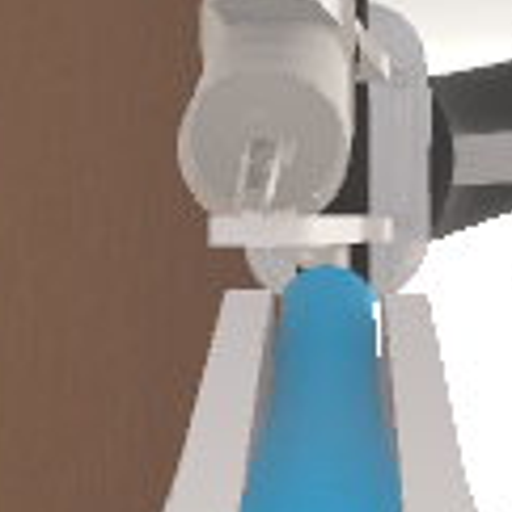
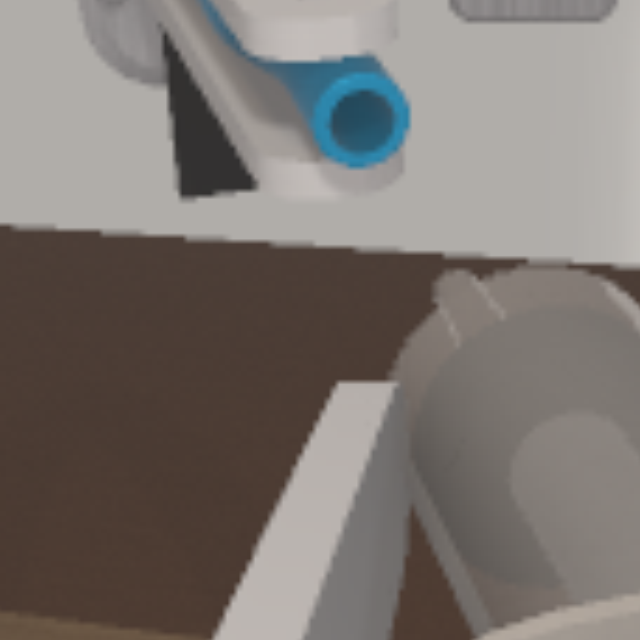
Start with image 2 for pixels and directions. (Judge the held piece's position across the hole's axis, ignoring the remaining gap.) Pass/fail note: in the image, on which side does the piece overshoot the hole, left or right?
Right

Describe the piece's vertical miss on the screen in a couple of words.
Too far down

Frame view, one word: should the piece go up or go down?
up
